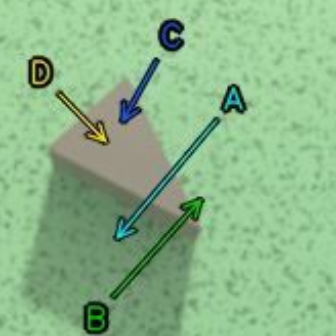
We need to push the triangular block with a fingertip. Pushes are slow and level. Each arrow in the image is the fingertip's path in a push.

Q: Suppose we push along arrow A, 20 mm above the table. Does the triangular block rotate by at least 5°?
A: Yes.
